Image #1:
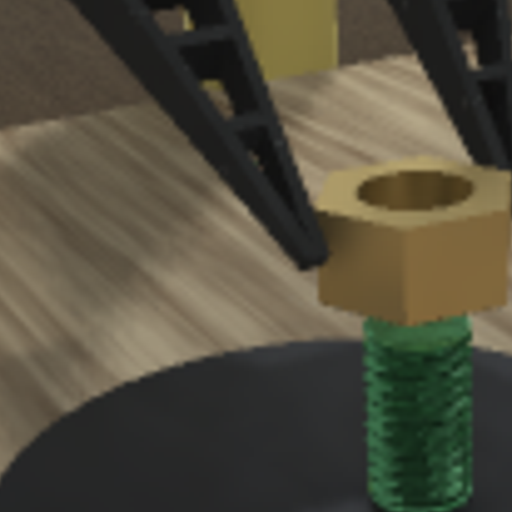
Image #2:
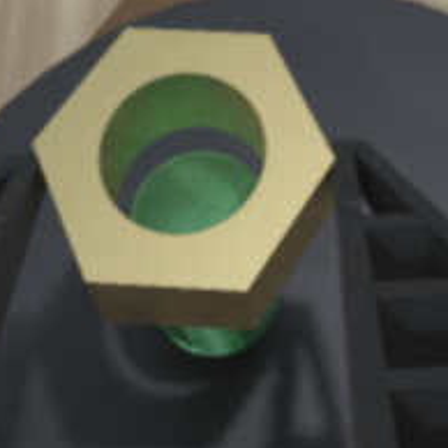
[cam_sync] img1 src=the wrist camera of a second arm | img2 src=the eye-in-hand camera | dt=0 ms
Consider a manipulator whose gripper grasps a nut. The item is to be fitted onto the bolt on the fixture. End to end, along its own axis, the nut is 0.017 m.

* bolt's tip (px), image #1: (417,321)
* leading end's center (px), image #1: (416,284)
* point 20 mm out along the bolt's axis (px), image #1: (414,212)
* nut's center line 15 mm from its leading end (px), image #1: (415,201)
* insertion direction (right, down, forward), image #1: [0.05, 0.85, 0.52]
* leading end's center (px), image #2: (194,200)
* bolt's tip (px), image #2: (199,218)
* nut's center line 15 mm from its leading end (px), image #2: (184,157)
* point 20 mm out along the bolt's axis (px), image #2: (186,163)
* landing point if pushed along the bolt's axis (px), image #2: (199,217)
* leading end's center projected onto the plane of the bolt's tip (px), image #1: (417,321)
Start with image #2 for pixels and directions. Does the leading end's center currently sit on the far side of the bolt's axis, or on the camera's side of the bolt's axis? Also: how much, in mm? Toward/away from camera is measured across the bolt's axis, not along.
far side, 0.1 mm
